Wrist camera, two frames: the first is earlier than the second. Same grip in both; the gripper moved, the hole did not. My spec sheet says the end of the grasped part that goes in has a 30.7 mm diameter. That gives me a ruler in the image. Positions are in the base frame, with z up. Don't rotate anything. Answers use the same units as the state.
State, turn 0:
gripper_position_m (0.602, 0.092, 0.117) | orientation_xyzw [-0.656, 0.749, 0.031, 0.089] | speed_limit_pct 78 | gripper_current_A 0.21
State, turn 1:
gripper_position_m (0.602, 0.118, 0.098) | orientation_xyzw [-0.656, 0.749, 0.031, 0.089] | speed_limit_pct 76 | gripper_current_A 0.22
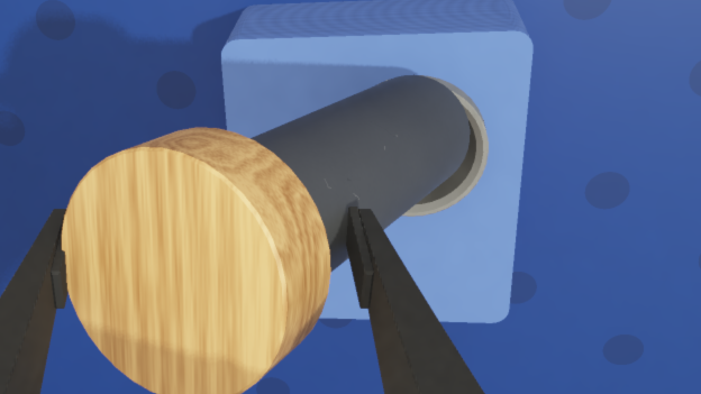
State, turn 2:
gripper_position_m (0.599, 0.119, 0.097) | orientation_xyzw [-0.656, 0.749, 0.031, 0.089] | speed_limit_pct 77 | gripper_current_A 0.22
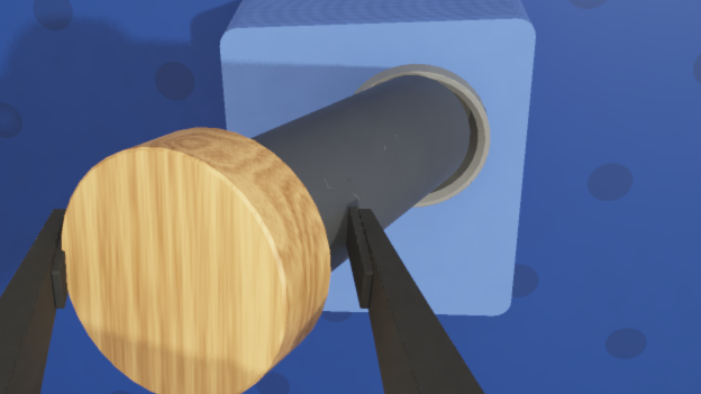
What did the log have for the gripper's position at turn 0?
(0.602, 0.092, 0.117)
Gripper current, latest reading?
0.22 A
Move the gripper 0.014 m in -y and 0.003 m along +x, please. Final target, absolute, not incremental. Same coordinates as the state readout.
(0.602, 0.105, 0.097)
